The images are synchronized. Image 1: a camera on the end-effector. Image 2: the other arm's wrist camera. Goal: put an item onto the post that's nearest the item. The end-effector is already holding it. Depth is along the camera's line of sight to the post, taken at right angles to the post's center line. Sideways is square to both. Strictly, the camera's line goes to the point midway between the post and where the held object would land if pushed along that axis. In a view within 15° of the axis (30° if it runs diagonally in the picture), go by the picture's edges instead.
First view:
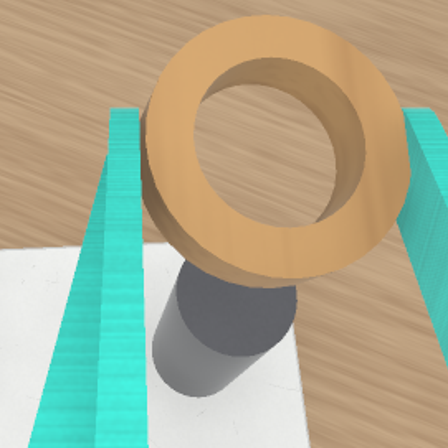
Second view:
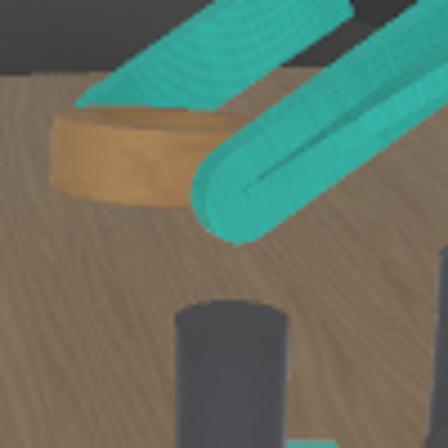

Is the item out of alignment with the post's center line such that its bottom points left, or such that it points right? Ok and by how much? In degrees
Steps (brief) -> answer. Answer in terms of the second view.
Bottom at (162, 189)
10 mm back along its center line: (165, 134)
If it were straight, that would be at (162, 135)
The difference has a component of 3.0 px right
At about 5.64 px/mm, that's 3.0 / 5.64 = 0.5 mm
Its upper end leans asin(0.5 / 10) = 3° that way, so its bottom points left
Final answer: 3 degrees left

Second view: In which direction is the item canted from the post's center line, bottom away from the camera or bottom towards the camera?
Towards

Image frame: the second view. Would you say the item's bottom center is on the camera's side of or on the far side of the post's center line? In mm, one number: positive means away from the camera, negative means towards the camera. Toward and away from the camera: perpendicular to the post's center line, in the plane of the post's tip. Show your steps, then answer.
The second view: bottom at (162, 189), post at (231, 319)
The first view: bottom at (257, 160), post at (236, 293)
Let g be the gap along the axis, d the offset away from the second view's camera, and s the offset to the right in the second view
s ≈ -12.9 mm
In the second view it looks 23.1 mm out along the axis: 0.93 g + 0.36 d + 0.01 s = 23.1
In the first view it looks -9.5 mm across the axis (right is positive): 0.99 d + 0.11 s = -9.5
Solving: g = 28.1 mm, d = -8.2 mm
Final answer: -8.2
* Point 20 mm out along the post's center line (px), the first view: (256, 266)
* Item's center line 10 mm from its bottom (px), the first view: (275, 144)
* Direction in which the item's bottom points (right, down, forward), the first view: [-0.11, 0.36, 0.93]
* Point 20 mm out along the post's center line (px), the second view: (233, 219)
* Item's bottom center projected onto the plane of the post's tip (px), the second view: (162, 335)
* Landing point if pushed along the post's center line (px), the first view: (231, 212)

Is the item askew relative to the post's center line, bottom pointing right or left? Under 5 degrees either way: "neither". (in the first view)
Left

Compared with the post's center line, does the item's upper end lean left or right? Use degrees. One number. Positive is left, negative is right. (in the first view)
-7
